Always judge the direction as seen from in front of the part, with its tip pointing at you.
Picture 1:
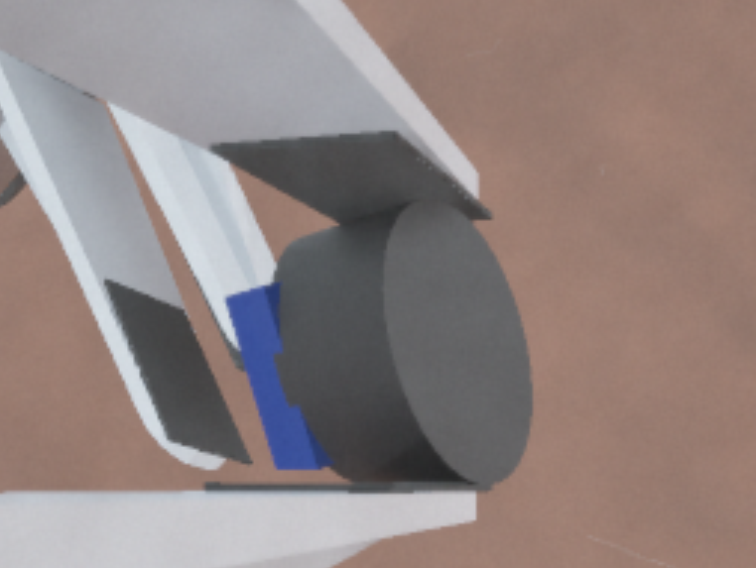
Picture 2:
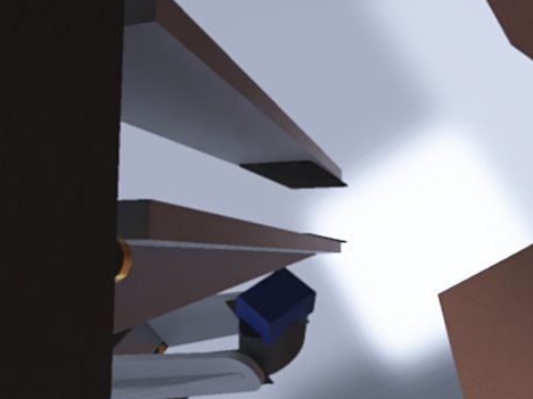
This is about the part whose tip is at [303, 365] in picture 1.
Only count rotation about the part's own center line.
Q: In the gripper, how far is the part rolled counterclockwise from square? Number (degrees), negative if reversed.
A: -20
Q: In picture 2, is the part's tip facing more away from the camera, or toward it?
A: toward
